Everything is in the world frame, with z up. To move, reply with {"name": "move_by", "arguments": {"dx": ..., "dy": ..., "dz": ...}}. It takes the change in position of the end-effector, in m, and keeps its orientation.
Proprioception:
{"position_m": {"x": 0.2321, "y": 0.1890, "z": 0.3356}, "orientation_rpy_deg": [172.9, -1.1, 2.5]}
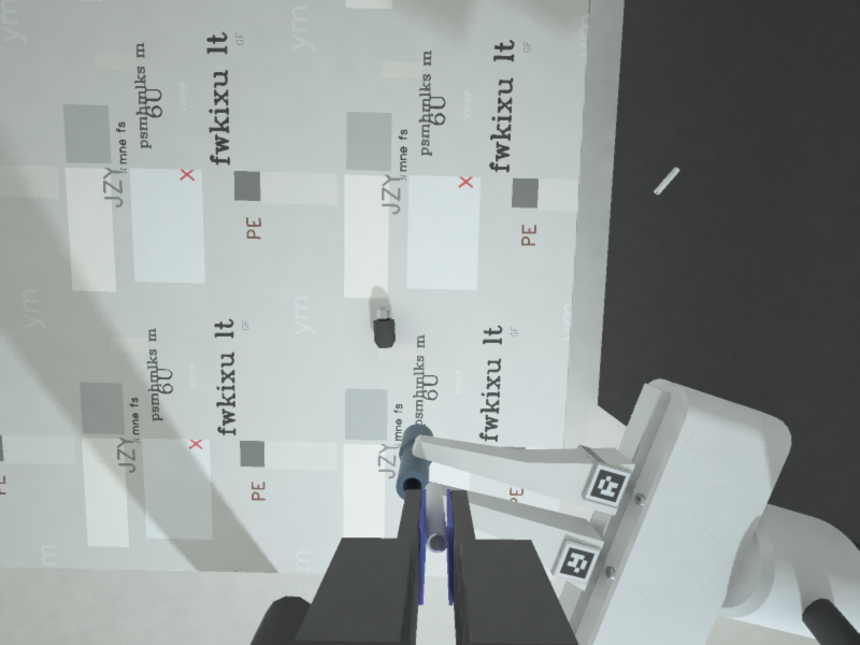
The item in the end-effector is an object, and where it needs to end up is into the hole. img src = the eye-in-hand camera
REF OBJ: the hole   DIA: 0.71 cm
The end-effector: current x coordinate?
0.2321 m
